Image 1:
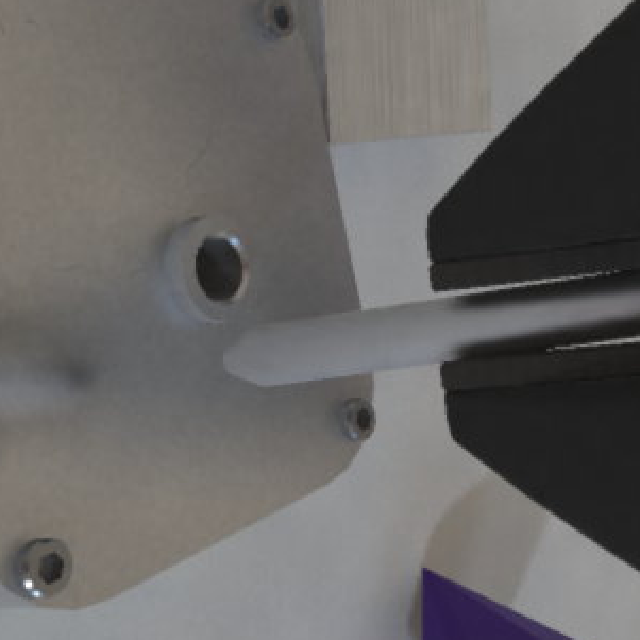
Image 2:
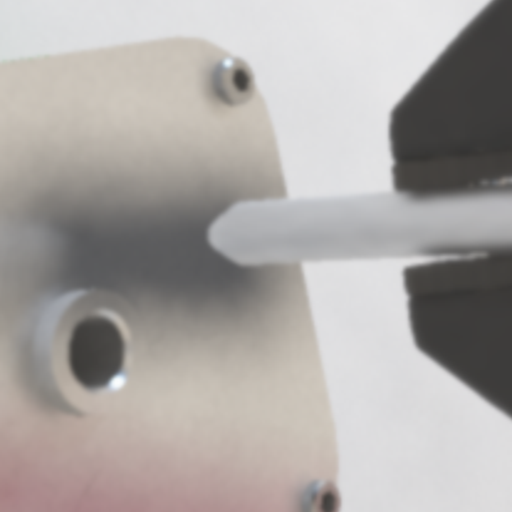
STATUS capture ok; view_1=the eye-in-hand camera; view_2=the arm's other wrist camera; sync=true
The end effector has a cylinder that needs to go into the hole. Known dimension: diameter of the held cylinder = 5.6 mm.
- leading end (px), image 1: [232, 360]
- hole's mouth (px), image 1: [222, 268]
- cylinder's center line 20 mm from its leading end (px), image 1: [422, 333]
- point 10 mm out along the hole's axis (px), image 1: [299, 257]
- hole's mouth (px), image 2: [101, 351]
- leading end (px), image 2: [219, 235]
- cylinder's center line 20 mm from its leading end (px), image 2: [381, 225]
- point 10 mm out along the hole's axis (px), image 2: [185, 346]
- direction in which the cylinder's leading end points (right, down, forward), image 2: [-0.83, 0.08, 0.55]
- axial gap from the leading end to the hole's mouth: 7.7 mm
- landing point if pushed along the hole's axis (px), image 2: [157, 241]
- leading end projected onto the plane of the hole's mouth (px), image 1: [171, 366]
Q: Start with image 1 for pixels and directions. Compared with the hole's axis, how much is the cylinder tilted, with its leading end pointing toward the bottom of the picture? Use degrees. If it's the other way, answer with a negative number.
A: 2
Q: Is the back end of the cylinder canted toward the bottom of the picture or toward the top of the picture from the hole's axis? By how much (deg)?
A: 2° up
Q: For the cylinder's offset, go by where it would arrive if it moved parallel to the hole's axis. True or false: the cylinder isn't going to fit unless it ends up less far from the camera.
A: False
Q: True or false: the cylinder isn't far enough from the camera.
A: True
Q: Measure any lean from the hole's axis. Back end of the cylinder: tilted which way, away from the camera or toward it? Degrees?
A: Away from the camera, 7°
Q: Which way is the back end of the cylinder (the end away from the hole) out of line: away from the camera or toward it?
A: Away from the camera
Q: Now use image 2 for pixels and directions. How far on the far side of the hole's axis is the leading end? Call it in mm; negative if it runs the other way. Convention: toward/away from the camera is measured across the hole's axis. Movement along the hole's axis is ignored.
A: 7.5
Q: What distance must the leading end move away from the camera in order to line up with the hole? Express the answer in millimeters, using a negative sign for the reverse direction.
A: -7.5
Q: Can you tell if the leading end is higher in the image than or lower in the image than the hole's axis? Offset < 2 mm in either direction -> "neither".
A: higher
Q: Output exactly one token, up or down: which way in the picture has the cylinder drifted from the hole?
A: up
